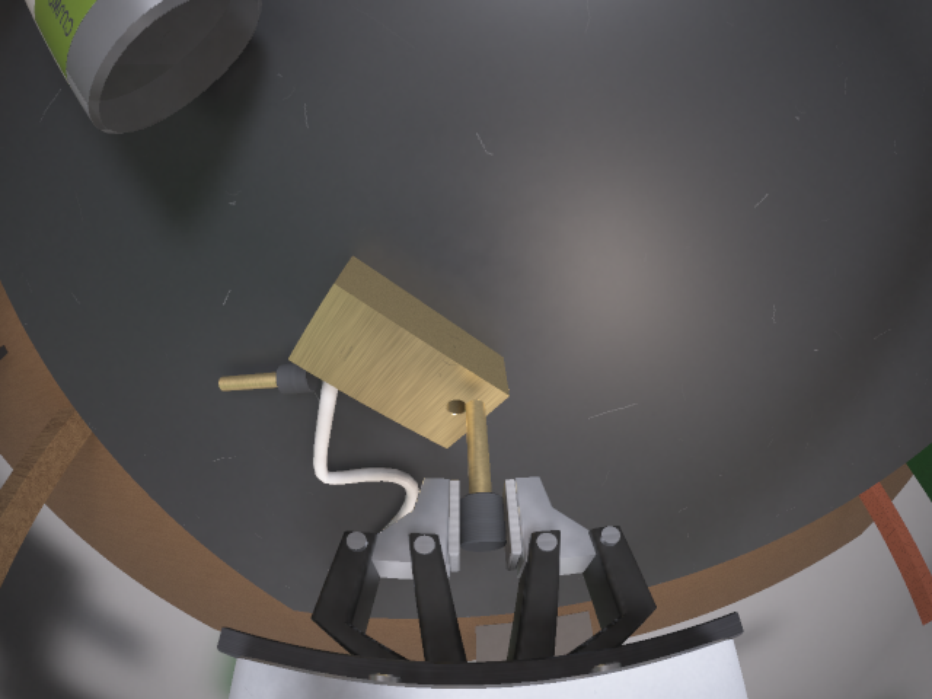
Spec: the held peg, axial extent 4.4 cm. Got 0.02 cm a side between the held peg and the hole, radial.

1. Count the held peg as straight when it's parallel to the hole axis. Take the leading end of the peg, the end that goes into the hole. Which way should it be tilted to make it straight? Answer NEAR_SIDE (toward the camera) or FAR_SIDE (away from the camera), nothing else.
FAR_SIDE
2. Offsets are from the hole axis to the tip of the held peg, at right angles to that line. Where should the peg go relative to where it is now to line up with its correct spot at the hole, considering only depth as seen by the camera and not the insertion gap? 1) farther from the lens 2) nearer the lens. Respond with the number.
1
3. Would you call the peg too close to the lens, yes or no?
Yes
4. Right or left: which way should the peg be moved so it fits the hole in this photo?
left
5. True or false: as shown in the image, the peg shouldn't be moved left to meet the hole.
False
